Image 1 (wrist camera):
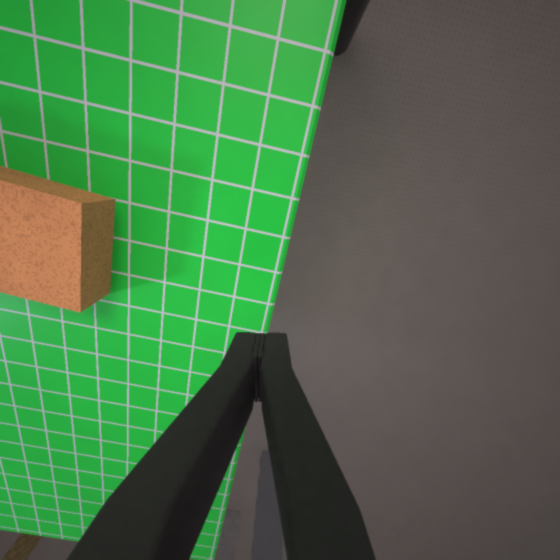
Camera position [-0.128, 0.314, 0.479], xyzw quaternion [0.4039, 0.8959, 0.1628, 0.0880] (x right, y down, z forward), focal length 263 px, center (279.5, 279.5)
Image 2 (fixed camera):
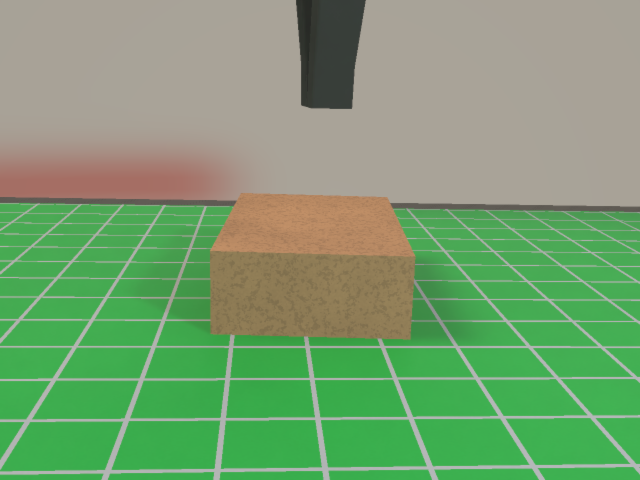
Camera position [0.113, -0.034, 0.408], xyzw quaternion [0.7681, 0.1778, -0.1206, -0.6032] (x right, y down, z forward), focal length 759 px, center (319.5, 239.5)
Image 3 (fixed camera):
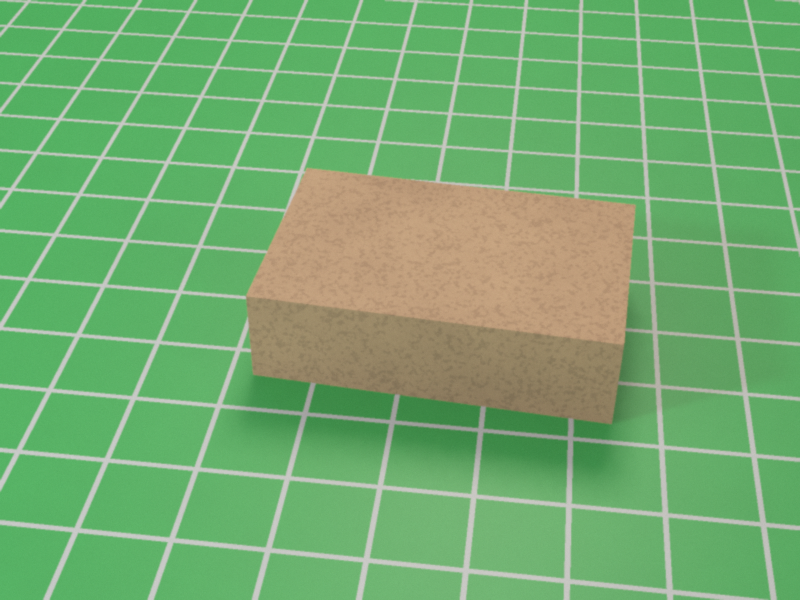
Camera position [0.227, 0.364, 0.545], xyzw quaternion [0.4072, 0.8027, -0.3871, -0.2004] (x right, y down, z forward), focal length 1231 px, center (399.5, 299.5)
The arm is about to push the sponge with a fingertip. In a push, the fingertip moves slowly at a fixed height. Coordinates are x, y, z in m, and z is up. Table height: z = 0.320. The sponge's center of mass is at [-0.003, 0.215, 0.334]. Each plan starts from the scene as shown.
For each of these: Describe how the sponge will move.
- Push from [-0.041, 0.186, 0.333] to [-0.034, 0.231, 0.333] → It slides, and turns clockwise by about 20° (seen from above).
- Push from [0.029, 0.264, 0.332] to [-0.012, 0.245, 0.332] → It slides, and turns counterclockwise by about 30° (seen from above).
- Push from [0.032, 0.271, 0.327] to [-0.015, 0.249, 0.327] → It slides, and turns counterclockwise by about 30° (seen from above).
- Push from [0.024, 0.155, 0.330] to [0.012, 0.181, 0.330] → It slides along with almost no turn.
